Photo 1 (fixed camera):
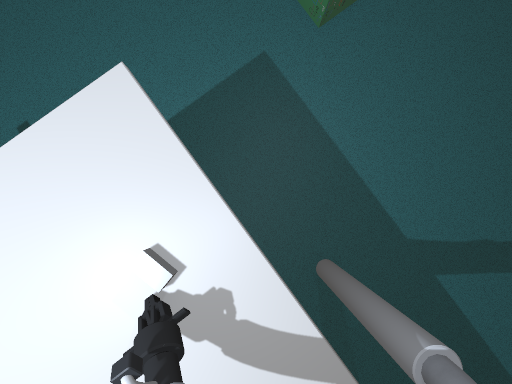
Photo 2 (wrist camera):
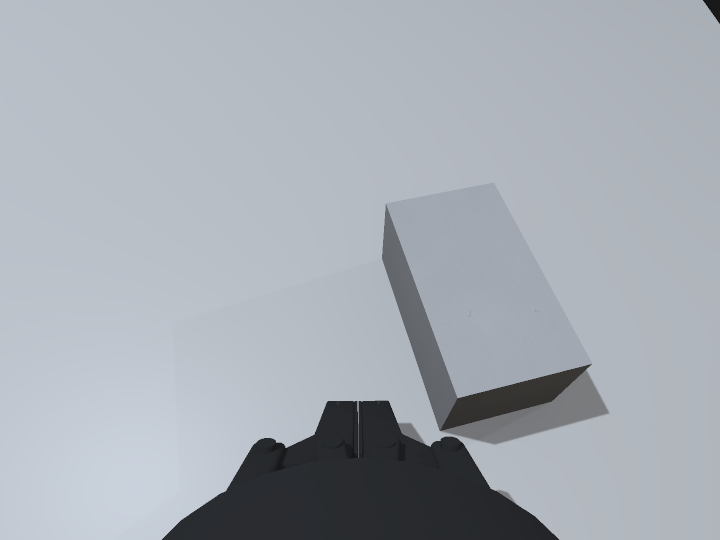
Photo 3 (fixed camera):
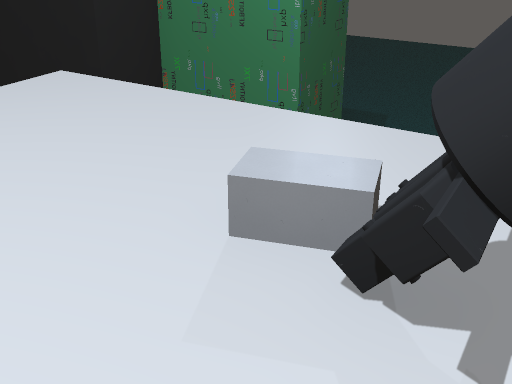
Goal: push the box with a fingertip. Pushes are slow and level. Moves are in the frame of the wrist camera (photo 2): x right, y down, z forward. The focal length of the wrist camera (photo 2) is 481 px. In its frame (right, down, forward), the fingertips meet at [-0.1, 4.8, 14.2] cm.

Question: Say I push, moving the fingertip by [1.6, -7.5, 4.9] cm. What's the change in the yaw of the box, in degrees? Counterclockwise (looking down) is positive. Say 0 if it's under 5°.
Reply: -11
